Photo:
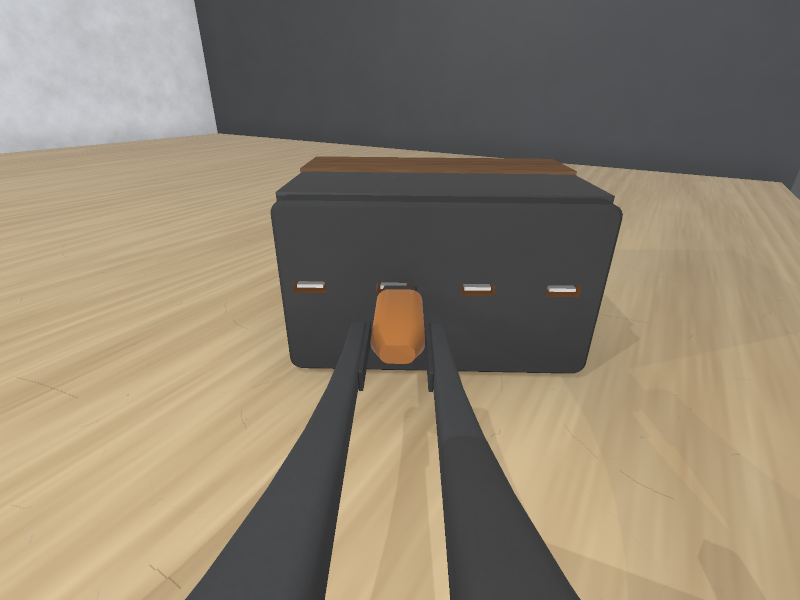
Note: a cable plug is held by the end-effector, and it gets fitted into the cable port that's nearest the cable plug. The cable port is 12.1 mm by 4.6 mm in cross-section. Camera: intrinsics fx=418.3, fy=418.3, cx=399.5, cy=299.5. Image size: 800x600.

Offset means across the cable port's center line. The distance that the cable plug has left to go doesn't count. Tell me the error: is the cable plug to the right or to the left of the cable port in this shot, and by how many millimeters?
To the right, 2.4 millimeters

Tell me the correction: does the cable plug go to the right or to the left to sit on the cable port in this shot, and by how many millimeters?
To the left, 2.4 millimeters

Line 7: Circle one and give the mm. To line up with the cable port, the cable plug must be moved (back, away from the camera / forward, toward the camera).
Back, away from the camera, 0.6 mm

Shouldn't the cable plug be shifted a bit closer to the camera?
No
